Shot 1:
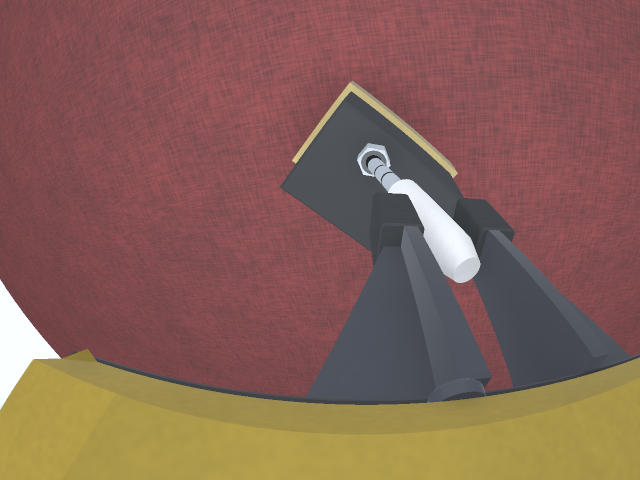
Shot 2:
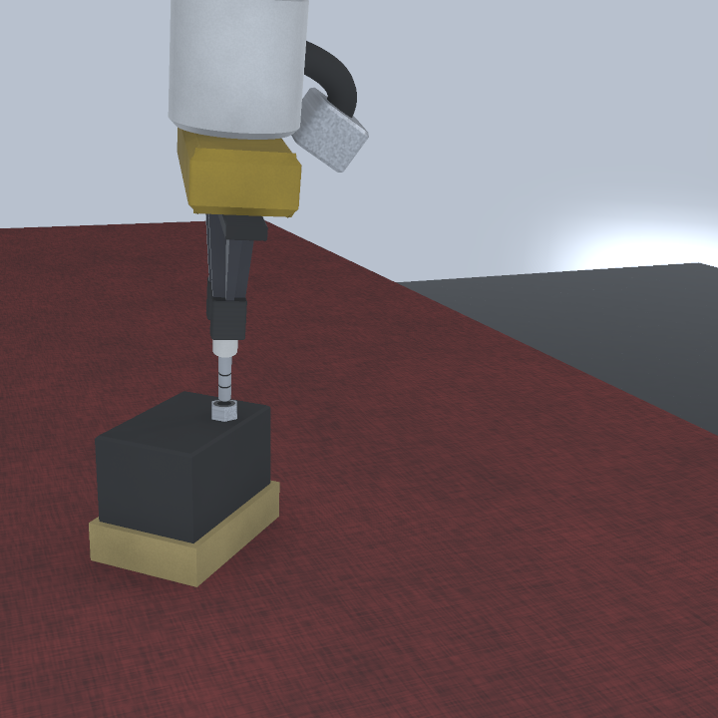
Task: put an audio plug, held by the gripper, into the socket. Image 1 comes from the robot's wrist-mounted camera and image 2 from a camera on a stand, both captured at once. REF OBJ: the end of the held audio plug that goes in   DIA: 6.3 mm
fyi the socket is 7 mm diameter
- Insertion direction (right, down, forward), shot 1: [0.17, -0.55, 0.82]

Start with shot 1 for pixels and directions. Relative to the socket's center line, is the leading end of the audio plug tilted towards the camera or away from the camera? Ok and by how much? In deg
1.4° towards

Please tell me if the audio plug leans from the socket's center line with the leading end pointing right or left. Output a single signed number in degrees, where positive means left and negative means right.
19.7
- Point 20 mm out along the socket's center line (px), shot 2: (223, 365)
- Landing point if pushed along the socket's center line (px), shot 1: (374, 162)
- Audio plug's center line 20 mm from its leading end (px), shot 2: (225, 366)
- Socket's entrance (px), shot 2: (224, 403)
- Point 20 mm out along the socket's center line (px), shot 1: (373, 180)
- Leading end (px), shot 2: (224, 398)
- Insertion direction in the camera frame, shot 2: [-0.03, 0.96, 0.29]
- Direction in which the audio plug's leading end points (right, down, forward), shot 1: [-0.17, -0.56, 0.81]
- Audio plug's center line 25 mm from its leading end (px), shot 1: (397, 189)
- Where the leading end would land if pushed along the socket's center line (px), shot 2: (224, 403)
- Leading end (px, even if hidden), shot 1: (374, 164)
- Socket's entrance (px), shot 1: (373, 162)

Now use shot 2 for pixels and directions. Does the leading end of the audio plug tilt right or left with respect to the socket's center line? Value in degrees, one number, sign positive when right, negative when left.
-1.1

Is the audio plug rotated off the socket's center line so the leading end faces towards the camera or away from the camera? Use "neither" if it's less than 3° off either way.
Away

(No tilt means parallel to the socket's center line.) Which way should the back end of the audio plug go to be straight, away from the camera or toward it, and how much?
Away from the camera, 19.7 degrees.

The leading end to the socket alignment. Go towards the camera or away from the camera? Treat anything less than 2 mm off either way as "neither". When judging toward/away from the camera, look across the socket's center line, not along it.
neither
